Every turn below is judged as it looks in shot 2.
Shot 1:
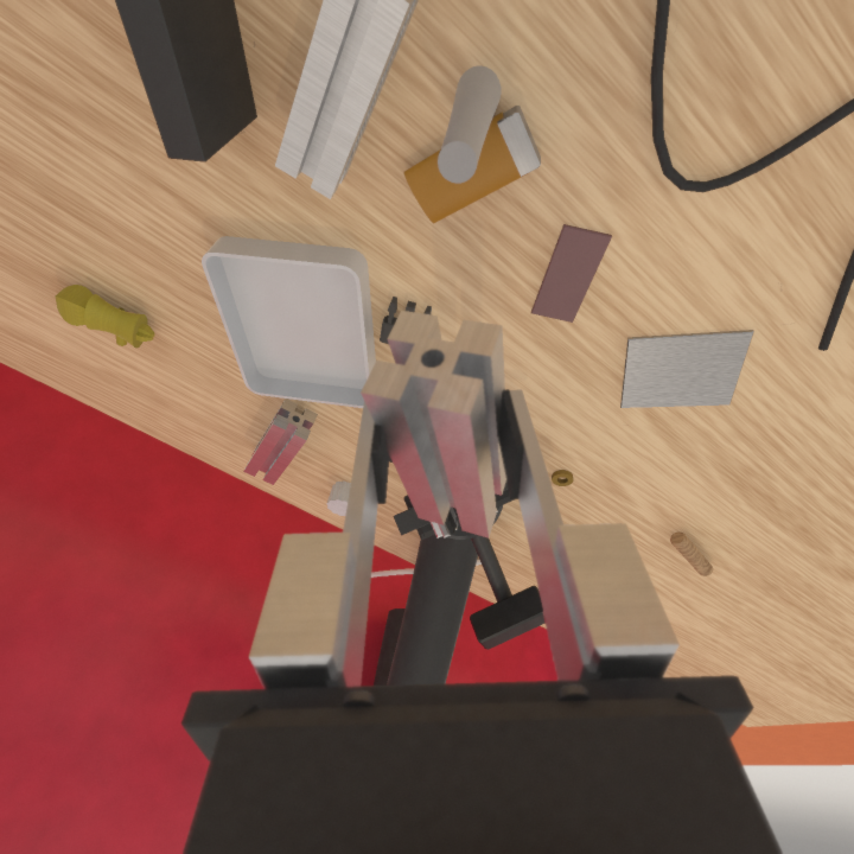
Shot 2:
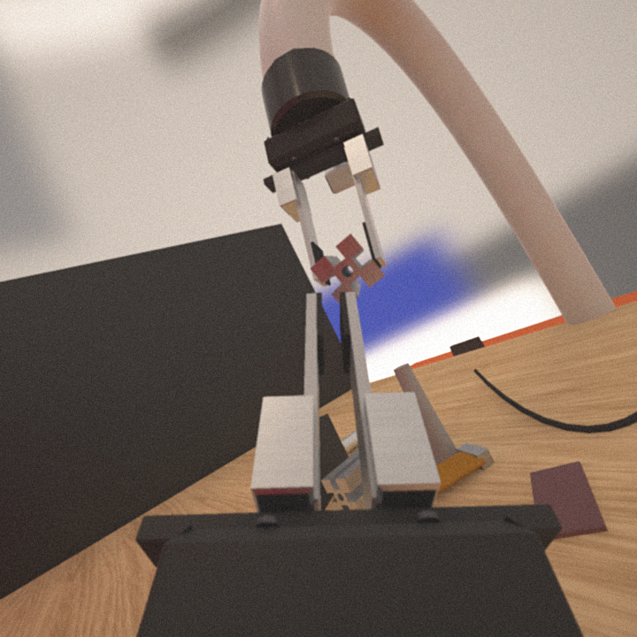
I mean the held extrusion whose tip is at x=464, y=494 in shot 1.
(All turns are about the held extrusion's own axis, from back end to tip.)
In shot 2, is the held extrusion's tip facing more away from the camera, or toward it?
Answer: toward
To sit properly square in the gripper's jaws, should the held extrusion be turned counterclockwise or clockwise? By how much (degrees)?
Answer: clockwise, 21°
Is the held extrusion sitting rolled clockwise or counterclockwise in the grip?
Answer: counterclockwise
